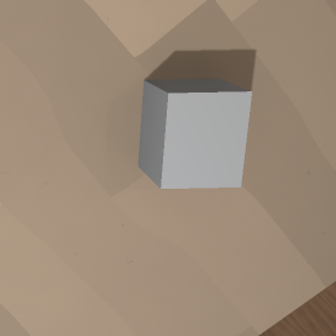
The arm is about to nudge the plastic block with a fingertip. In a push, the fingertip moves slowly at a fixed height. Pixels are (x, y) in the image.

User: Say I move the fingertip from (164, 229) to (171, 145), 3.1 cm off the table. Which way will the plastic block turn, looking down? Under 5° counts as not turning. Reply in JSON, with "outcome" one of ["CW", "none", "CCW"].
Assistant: {"outcome": "CW"}

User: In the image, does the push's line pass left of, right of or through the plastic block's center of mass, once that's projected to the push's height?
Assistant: Left of it

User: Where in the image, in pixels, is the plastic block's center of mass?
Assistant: (190, 131)

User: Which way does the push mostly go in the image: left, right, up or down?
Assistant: up
